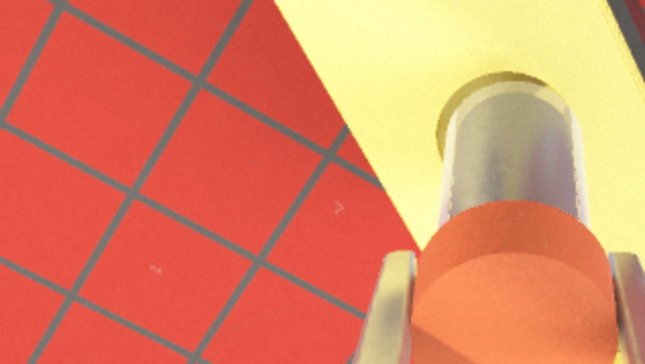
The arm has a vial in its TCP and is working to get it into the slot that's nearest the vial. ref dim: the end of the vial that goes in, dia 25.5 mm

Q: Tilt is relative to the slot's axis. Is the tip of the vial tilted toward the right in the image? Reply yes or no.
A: yes
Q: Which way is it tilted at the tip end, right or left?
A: right
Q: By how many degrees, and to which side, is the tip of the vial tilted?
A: 2.1° to the right
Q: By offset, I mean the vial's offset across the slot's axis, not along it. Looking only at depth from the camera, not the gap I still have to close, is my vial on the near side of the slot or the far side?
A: It's on the near side.
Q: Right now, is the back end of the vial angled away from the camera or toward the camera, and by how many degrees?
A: Away from the camera, 2.6 degrees
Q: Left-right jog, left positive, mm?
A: 1.5 mm
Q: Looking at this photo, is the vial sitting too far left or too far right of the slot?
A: It's sitting too far right.
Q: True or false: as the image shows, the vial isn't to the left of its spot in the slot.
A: True
